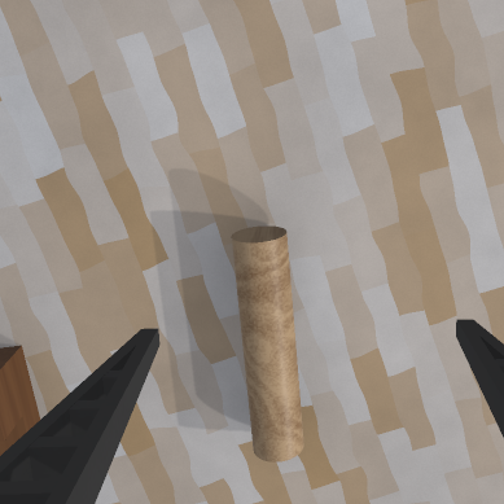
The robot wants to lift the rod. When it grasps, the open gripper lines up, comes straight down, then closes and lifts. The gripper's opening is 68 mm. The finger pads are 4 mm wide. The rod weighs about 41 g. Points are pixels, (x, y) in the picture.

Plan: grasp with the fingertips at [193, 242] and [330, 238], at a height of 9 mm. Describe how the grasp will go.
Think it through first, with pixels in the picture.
Way in: clear.
The fingers overlap it by 18 mm from their tips.
Width at the pads: 26 mm
Once gripped, the pads press on it head-on.
Weight: about 41 g
Center of mass: [269, 344], 55 mm horizontally from the middle of where it's gripped
The pads can hold that.
Answer: It's held firmly, and lifts cleanly.
